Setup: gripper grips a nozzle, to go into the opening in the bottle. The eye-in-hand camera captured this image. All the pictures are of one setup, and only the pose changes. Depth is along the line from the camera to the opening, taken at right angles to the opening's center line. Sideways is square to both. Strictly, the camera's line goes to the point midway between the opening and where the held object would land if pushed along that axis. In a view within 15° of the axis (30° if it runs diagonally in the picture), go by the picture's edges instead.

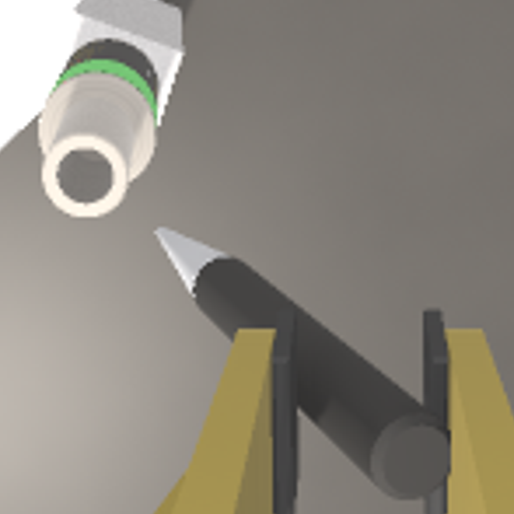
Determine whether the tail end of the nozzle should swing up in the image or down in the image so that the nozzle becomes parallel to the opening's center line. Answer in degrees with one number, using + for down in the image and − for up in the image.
0.7
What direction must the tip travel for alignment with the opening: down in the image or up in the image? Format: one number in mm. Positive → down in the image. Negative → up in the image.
-9.6
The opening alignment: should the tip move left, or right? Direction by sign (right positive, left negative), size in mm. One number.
-12.6
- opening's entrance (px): [85, 176]
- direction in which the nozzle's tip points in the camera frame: [-0.35, -0.31, 0.88]

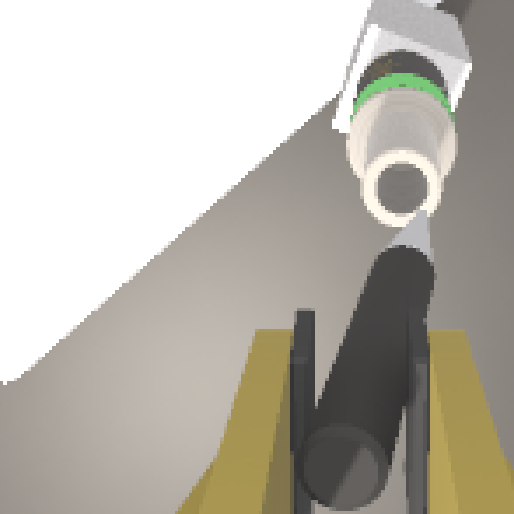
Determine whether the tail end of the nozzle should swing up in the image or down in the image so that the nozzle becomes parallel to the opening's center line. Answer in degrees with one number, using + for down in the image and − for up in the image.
-0.1
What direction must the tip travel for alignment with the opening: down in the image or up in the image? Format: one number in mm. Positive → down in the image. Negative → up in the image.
-2.2
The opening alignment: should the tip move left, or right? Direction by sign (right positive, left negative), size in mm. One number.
-3.6
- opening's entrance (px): [401, 188]
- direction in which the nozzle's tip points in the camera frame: [0.11, -0.35, 0.93]

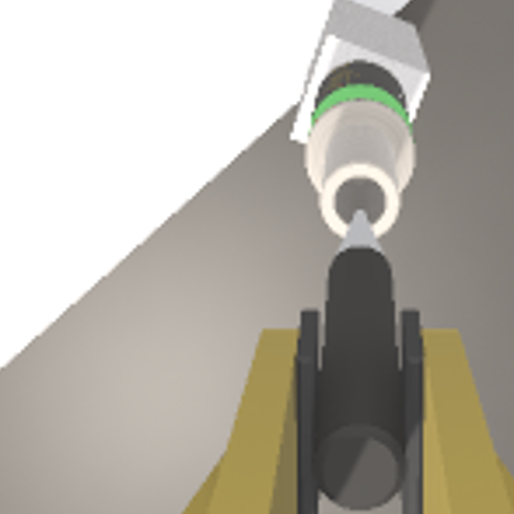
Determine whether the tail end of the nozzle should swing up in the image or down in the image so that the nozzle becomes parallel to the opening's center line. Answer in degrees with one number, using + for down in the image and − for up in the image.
0.0
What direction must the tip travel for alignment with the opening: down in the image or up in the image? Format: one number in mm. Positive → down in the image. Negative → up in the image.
0.0
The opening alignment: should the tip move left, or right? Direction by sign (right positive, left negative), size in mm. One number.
0.0
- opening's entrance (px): [360, 202]
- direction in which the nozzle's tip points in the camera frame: [0.00, -0.35, 0.94]

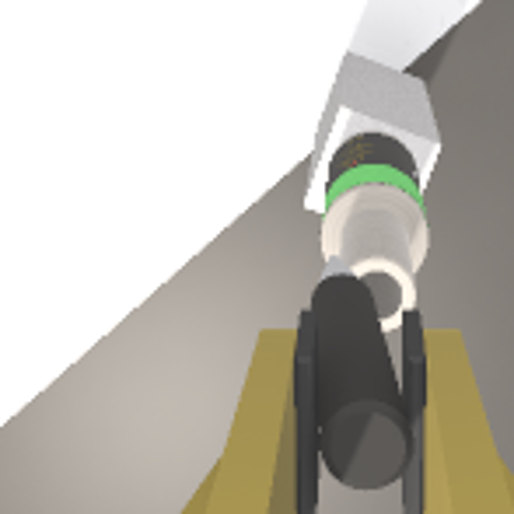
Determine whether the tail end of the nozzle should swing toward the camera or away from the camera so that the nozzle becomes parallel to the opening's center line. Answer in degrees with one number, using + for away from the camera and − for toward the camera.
5.3
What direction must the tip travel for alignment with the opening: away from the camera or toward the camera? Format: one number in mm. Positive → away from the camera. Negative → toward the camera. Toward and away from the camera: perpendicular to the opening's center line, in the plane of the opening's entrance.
9.4
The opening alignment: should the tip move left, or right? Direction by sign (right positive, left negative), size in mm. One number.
7.9
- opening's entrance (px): [376, 295]
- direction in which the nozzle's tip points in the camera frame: [-0.05, -0.26, 0.96]

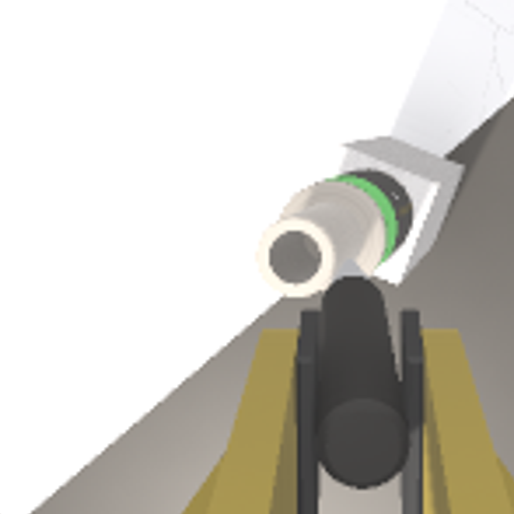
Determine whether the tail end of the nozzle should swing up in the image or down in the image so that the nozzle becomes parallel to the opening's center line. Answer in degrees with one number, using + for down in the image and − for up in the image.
-3.5
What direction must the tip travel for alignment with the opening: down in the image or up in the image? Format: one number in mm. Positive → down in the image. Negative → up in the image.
-0.6
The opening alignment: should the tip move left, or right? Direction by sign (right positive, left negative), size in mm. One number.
-10.3
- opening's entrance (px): [294, 257]
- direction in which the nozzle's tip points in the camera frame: [-0.02, -0.26, 0.97]

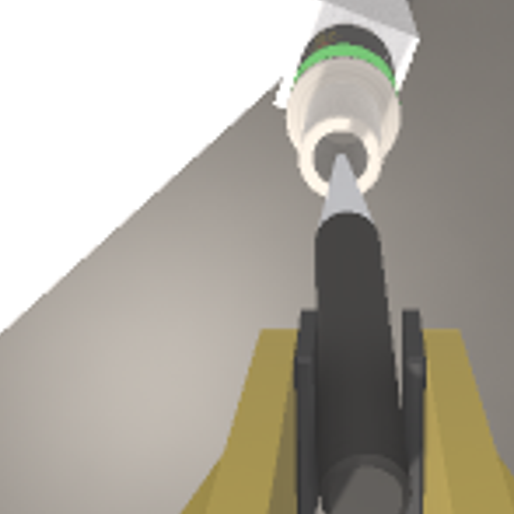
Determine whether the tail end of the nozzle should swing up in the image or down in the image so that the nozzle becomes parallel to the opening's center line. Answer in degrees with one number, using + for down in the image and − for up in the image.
-6.6
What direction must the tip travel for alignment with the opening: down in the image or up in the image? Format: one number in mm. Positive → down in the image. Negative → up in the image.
0.1
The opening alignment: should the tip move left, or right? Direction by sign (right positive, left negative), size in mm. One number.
-0.2
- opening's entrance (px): [340, 158]
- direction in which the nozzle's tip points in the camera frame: [-0.03, -0.46, 0.89]

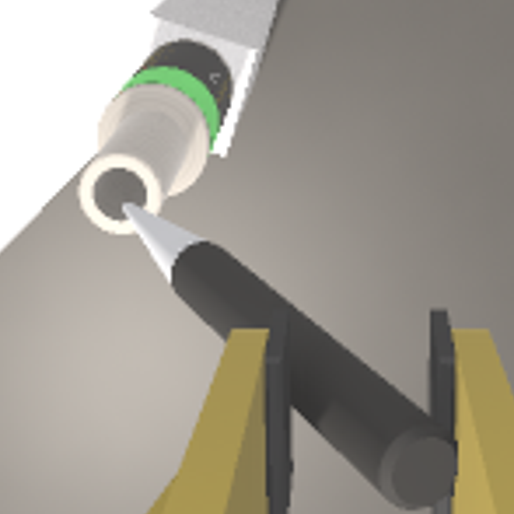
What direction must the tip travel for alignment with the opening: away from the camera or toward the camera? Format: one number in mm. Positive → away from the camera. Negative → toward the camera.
1.5
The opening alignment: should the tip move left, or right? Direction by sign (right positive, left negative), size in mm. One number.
-2.2
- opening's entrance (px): [120, 194]
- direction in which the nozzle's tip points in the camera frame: [-0.40, -0.35, 0.84]

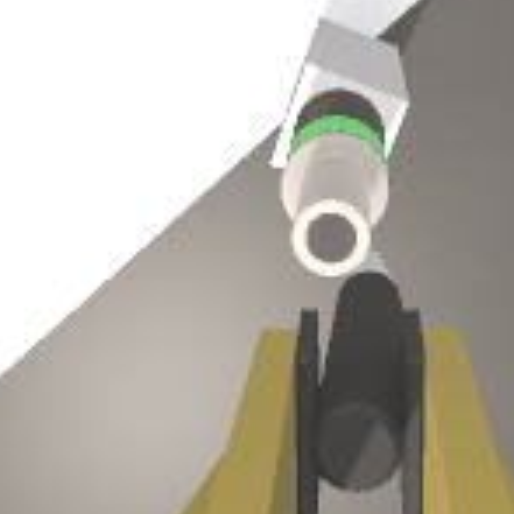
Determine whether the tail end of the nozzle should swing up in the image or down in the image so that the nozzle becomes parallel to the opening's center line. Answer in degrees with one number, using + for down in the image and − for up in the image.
4.8
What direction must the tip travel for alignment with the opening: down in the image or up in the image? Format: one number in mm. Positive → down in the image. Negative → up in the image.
-0.1
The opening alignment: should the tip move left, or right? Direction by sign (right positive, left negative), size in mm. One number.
-7.8
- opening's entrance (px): [331, 238]
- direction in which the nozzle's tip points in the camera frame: [0.02, -0.27, 0.96]
